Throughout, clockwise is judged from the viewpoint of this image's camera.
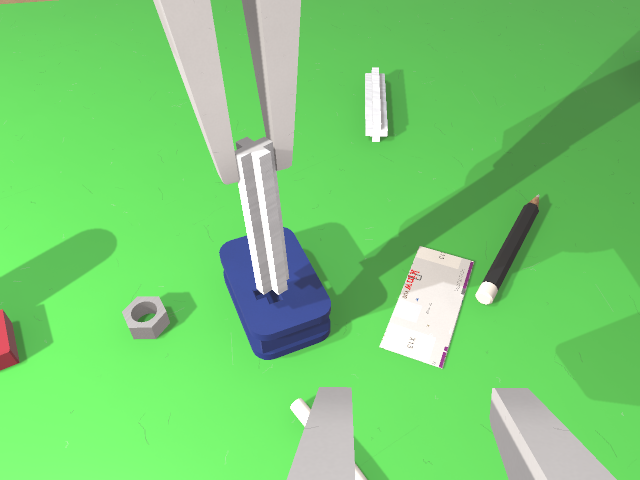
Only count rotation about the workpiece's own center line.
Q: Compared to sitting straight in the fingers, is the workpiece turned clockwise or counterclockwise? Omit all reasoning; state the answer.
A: Counterclockwise
